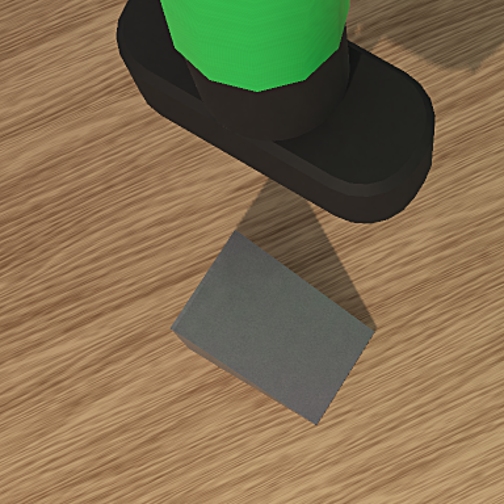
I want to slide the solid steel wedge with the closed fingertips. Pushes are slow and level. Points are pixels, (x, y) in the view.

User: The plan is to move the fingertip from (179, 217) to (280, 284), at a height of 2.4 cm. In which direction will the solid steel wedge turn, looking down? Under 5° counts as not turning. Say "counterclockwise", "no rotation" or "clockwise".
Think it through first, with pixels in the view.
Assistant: In the view, it goes mostly right.
The center of mass is at (259, 322). Projected to the push's height, it's at (257, 318).
The push's line passes above the center of mass.
Pushing right, above the center of mass, turns it clockwise.
Answer: clockwise
